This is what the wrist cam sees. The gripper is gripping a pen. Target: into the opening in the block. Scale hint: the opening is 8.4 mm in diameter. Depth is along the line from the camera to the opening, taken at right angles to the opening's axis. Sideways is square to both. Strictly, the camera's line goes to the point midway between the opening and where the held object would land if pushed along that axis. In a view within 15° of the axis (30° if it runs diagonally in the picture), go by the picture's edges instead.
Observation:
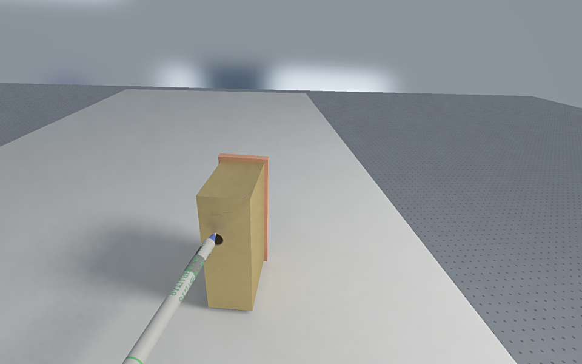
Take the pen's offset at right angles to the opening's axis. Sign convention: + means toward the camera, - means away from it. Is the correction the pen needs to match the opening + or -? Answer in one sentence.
The correction is -.

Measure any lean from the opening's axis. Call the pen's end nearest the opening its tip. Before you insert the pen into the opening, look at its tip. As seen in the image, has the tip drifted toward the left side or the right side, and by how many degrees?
The right side, 4 degrees

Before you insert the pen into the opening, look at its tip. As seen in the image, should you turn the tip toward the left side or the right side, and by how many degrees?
The left side, 4 degrees

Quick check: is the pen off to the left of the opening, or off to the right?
It's off to the left.

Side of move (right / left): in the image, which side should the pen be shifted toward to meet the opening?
Right
